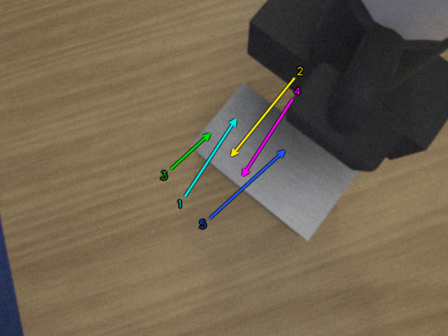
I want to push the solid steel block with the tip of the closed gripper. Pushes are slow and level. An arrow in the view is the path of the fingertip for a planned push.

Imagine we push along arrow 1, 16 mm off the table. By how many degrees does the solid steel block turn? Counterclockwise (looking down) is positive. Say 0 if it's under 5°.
-39
